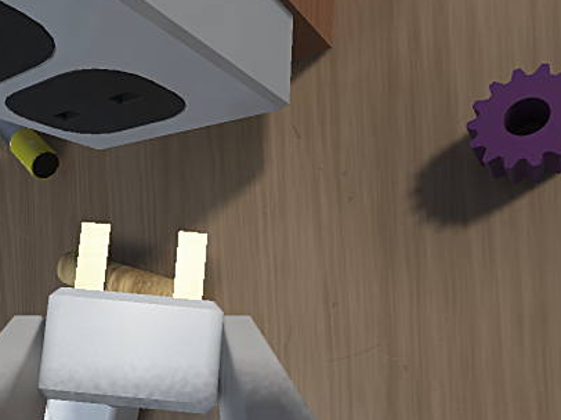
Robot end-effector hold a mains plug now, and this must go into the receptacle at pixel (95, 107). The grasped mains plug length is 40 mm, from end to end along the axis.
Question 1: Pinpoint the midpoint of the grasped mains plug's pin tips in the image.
(145, 228)

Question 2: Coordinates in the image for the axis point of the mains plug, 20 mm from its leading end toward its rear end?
(136, 314)

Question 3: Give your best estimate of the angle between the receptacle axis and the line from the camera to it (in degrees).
71

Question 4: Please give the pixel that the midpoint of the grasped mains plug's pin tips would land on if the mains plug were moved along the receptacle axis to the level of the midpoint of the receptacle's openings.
(149, 84)

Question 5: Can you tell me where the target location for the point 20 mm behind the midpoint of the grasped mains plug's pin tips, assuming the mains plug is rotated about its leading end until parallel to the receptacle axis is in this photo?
(142, 315)

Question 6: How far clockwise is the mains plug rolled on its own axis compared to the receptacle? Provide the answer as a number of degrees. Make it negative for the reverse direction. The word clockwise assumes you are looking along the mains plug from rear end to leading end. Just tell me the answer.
40

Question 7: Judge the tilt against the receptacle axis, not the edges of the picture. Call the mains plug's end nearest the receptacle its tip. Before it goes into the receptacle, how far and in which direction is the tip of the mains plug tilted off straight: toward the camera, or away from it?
10° away from the camera

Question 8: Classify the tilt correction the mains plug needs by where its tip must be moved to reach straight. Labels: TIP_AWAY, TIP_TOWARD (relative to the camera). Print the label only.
TIP_TOWARD

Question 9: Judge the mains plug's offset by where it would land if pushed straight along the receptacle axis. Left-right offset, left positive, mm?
-13 mm

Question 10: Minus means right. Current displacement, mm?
-13 mm

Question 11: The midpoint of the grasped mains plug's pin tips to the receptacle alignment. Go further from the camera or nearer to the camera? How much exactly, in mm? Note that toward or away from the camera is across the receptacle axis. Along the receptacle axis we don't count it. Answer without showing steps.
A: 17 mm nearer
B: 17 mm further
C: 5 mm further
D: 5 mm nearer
B

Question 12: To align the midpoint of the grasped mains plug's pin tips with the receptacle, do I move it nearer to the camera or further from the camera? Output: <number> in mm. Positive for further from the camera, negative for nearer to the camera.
17

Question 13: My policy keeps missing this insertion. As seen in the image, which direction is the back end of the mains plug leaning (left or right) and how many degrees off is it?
Left, 5 degrees

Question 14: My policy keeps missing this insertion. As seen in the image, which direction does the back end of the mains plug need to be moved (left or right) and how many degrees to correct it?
Right, 5 degrees
